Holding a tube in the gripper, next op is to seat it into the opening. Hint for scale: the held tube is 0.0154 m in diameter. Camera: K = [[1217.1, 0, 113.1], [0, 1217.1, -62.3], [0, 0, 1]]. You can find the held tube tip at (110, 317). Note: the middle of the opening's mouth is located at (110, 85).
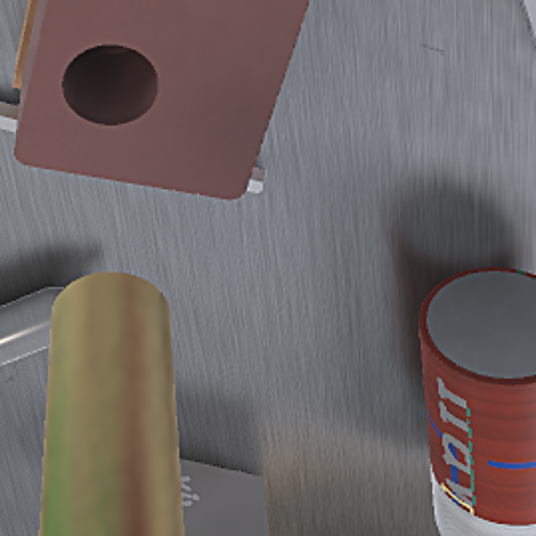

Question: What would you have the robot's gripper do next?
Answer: It's lined up and straight, so guide it straight in.
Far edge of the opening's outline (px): (110, 125)
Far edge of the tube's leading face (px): (110, 360)
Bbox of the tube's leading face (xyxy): [51, 271, 170, 360]
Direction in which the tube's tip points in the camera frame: [-0.01, -0.46, 0.89]
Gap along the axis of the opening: 53 mm
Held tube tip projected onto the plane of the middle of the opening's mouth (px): (110, 85)
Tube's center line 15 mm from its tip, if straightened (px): (110, 410)
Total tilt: 0°
